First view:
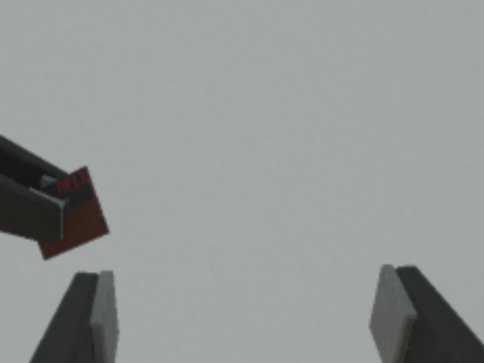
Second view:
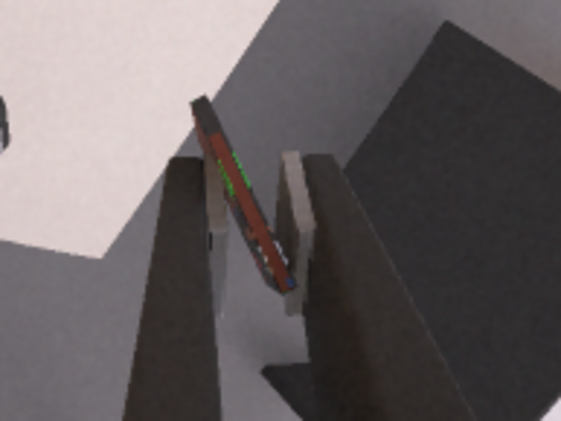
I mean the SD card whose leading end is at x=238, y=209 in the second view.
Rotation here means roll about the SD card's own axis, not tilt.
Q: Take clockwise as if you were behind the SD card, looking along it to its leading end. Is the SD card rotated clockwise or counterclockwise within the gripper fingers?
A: Counterclockwise

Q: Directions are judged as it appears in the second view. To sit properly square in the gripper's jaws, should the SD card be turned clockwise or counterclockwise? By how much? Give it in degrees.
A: 24° clockwise

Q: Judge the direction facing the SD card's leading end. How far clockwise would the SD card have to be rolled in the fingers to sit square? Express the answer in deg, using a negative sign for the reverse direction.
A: -24

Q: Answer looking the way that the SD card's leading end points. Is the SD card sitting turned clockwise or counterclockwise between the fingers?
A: Counterclockwise

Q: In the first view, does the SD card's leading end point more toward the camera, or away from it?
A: Toward
